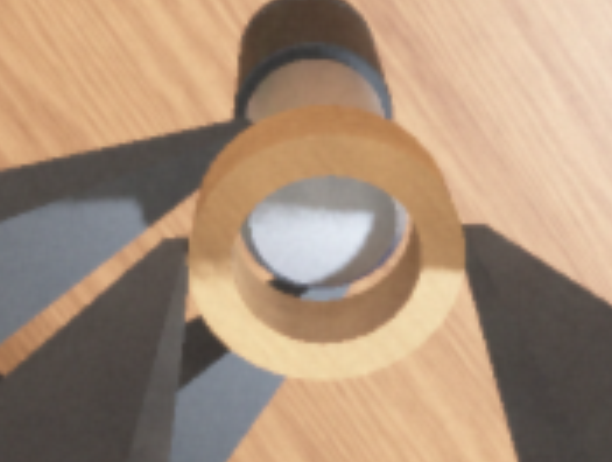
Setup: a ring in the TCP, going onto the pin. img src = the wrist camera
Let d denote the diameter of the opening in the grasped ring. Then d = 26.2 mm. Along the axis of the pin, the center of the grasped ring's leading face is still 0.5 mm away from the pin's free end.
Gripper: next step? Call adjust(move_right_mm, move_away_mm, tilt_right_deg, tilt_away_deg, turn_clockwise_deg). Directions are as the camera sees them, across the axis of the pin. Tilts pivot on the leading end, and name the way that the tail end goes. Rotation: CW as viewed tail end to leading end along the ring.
adjust(0.1, 0.0, 0, 0, 0)
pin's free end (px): [323, 221]
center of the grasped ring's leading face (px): [323, 223]
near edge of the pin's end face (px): [317, 155]
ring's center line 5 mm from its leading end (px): [325, 242]
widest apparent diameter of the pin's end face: 146 px
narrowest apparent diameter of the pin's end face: 129 px
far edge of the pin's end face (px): [330, 285]
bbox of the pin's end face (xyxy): [250, 154, 396, 285]
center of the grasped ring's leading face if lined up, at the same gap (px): [324, 223]
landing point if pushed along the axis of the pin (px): [323, 221]
